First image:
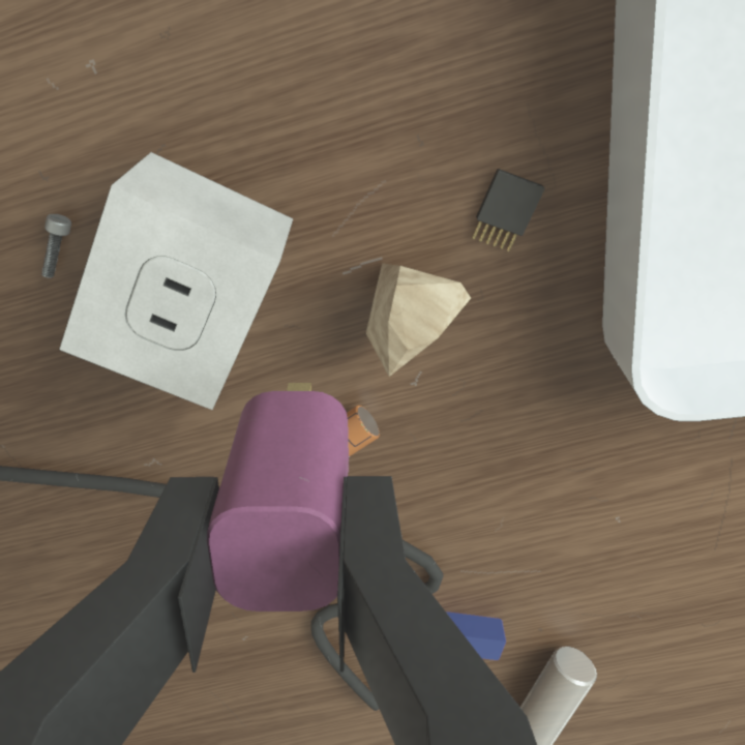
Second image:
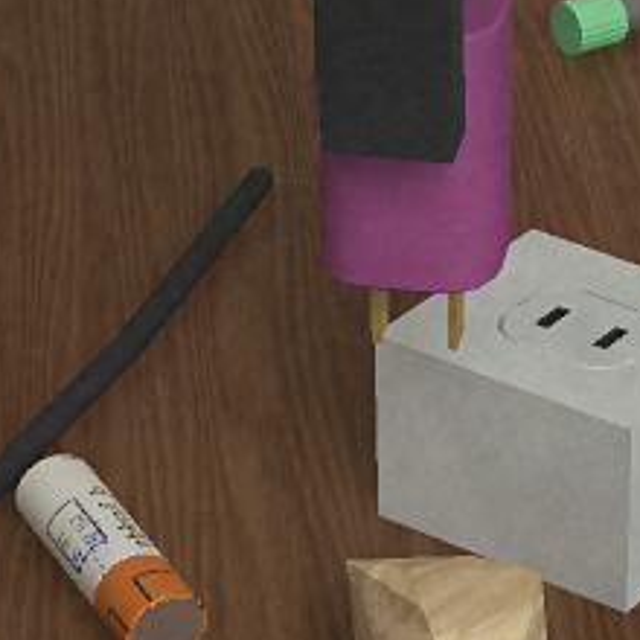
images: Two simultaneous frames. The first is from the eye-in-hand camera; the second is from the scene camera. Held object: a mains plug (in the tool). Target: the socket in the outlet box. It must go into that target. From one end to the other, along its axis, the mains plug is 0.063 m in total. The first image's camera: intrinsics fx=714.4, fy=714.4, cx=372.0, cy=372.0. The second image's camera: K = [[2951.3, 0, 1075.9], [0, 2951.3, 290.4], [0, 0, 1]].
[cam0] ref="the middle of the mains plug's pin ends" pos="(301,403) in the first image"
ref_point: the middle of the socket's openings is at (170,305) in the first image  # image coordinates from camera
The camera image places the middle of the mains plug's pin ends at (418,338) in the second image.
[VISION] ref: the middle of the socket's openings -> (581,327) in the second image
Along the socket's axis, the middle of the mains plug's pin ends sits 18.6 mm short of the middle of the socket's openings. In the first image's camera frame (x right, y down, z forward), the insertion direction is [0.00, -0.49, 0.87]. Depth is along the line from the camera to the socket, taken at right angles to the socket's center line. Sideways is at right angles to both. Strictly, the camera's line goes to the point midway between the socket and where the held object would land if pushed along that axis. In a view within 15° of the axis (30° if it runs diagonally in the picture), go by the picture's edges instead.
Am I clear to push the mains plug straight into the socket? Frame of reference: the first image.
Not yet. Turn the mains plug 27° clockwise, as seen from its rear end. Move the mains plug 44.1 mm left and 6.1 mm toward the camera. Then push it straight in.
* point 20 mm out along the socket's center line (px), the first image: (151,335)
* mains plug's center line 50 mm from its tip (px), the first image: (282,522)
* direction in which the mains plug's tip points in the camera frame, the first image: [0.00, -0.49, 0.87]
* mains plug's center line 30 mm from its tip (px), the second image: (416,181)
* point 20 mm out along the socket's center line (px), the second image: (583,232)
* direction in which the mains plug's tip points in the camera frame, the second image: [-0.10, 0.86, 0.49]
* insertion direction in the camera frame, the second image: [-0.10, 0.86, 0.50]
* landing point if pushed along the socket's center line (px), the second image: (419,431)
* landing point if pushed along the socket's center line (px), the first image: (306,371)
